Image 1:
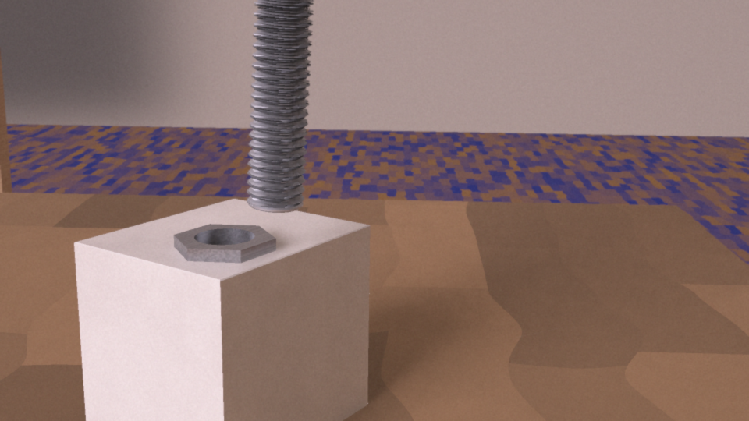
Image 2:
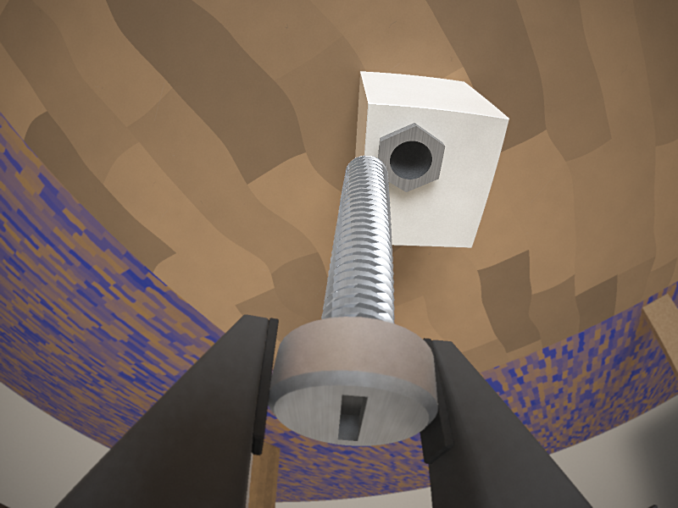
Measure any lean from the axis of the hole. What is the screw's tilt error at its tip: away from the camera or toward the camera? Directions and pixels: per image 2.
The tip is off by 2° away from the camera.
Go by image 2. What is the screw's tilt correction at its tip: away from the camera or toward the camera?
The tip needs 2° toward the camera.
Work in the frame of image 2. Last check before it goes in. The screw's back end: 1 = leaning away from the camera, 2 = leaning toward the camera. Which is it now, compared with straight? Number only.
2
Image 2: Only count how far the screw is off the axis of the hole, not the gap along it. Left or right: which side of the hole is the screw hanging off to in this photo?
left
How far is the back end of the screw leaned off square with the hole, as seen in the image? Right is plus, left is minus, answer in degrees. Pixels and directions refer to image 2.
-4°
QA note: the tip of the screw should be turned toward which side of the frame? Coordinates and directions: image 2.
Left
